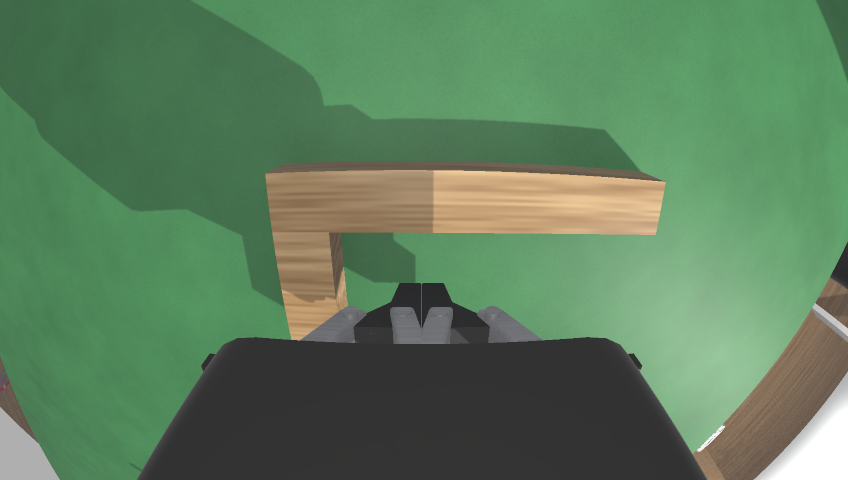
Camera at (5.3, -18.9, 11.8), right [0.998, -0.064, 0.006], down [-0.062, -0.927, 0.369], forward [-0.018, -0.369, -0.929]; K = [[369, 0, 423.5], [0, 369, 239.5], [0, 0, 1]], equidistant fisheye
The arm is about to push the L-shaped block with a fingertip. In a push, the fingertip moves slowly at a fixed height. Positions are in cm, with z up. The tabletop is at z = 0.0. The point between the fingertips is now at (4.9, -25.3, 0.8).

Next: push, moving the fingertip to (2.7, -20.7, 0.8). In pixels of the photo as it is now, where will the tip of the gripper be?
(341, 169)

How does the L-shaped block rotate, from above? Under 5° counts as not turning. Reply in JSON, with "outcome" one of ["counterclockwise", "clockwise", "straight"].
{"outcome": "clockwise"}

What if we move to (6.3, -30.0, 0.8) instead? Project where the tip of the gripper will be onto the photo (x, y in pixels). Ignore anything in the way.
(464, 391)

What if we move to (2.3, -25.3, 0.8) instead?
(347, 300)

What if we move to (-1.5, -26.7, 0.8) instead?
(262, 333)
